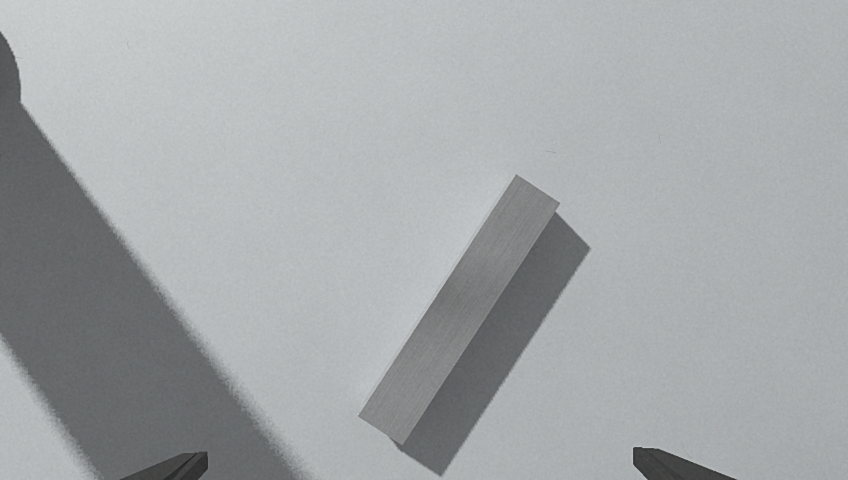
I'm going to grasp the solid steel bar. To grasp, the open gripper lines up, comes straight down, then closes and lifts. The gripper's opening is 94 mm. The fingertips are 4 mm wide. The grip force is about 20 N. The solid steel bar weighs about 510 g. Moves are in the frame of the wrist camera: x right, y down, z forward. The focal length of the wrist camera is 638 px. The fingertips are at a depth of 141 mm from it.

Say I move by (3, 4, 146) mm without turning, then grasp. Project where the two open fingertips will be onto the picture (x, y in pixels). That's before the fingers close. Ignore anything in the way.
(325, 356) and (533, 354)

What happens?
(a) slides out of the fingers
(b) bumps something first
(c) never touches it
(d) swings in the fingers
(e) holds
d

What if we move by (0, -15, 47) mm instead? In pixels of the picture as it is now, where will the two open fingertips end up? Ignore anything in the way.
(262, 354) and (580, 352)

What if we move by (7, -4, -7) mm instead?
(228, 452) and (674, 448)

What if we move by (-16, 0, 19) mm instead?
(168, 434) and (542, 430)

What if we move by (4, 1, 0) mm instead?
(227, 462) and (651, 458)
